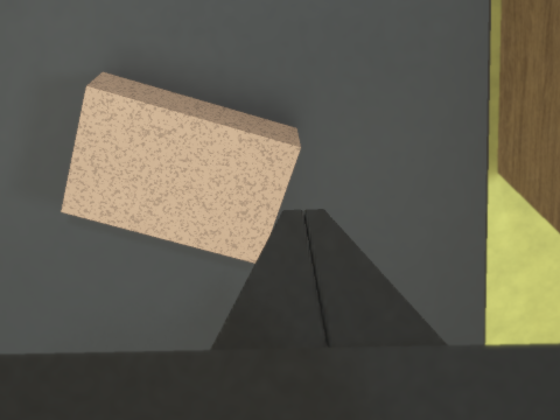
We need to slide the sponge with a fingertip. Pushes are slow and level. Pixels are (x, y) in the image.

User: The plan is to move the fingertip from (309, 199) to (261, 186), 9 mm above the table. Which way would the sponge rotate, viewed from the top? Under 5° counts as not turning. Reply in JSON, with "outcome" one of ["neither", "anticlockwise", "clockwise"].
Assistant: {"outcome": "neither"}

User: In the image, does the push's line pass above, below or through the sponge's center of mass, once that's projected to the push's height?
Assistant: Through it

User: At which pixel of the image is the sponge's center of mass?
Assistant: (181, 169)
